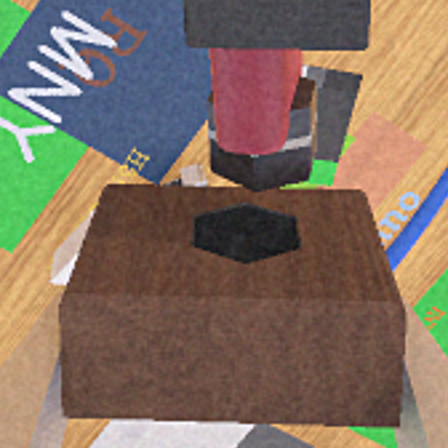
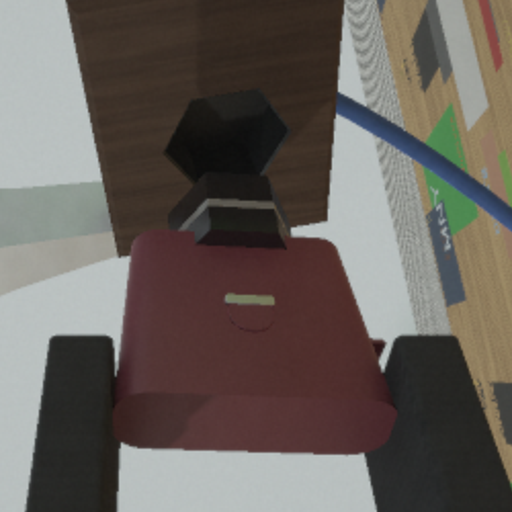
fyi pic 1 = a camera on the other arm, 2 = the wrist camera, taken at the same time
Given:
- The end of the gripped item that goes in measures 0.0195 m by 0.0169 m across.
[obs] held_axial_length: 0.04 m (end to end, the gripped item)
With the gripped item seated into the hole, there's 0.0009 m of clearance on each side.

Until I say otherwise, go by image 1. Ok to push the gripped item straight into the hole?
No. Swing the gripped item's tail end 2° right and 7° away from the camera, pivoting on its tip. Twist it 11° counterclockwise, as seen from its tail end. Shift the gripped item 3.0 mm left and 2.9 mm away from the camera. Then slide it straight in.
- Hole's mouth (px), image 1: (245, 230)
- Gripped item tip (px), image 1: (264, 162)
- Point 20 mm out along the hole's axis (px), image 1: (247, 126)
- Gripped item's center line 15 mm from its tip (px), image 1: (262, 84)
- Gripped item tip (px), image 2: (228, 213)
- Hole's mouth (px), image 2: (227, 142)
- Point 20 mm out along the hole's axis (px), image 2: (253, 220)
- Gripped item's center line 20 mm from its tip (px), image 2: (239, 304)
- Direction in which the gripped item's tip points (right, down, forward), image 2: [-0.02, -0.69, 0.72]
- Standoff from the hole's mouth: 14.5 mm
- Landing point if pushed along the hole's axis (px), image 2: (211, 158)
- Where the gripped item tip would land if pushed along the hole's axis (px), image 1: (262, 239)
